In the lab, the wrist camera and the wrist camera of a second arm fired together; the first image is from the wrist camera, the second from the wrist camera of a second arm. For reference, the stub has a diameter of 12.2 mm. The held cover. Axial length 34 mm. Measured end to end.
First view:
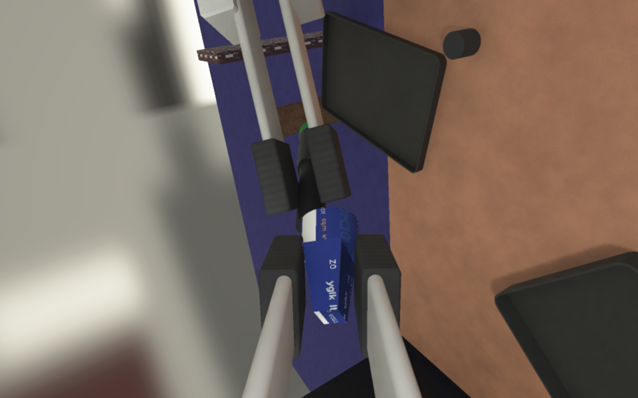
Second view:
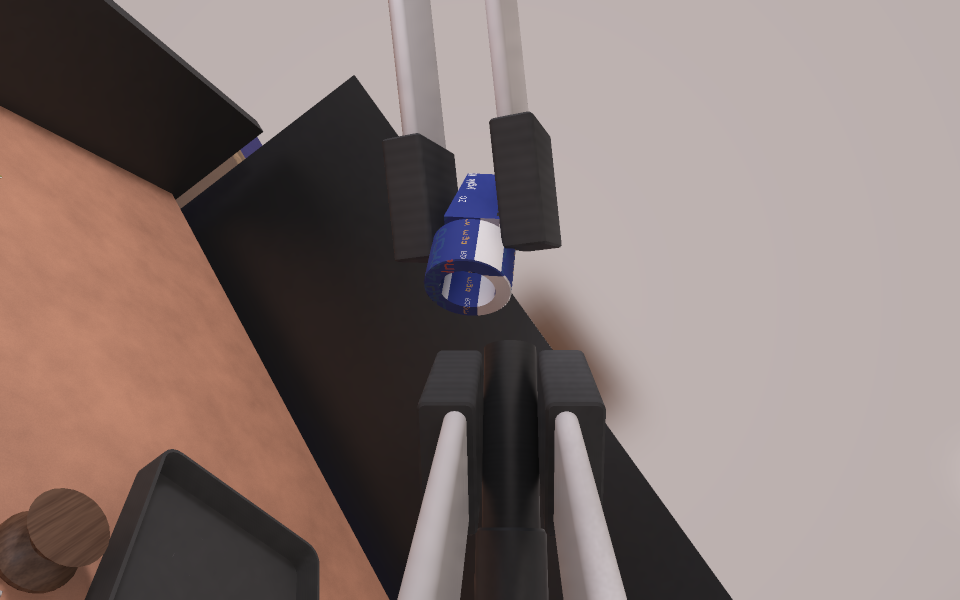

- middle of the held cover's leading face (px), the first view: [329, 223]
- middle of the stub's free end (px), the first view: [311, 226]
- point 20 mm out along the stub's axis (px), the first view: [310, 264]
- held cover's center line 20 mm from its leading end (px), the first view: [330, 275]
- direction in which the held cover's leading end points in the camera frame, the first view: [0.00, -0.81, 0.59]
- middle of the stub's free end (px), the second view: [510, 348]
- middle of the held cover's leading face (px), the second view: [467, 289]
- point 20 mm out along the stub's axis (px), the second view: [509, 272]
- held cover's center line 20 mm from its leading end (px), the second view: [476, 228]
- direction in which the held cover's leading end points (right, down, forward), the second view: [-0.11, 0.78, -0.61]
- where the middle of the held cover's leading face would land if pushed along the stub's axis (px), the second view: [466, 335]
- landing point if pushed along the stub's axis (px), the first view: [328, 203]

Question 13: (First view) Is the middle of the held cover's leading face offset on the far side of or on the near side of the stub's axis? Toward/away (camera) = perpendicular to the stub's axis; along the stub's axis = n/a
near side

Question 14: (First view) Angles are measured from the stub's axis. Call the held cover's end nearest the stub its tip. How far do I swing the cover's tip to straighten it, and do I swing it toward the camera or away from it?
15°, away from the camera

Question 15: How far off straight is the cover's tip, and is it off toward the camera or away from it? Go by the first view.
15°, toward the camera
